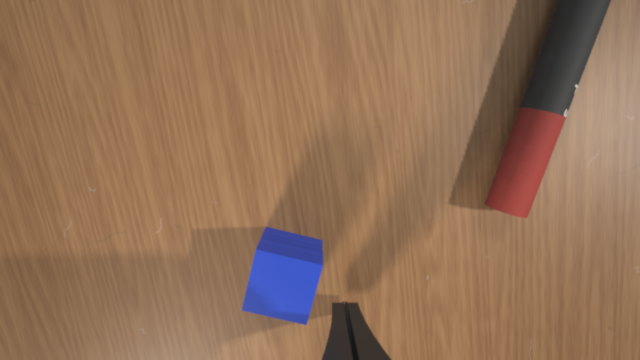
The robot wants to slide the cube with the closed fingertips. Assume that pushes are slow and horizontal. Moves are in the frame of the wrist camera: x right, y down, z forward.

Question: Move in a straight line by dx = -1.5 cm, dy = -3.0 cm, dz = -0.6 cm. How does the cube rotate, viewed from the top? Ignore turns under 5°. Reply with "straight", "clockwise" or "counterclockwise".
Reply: counterclockwise

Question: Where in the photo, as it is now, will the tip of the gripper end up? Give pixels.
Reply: [310, 244]

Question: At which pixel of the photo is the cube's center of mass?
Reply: [284, 272]
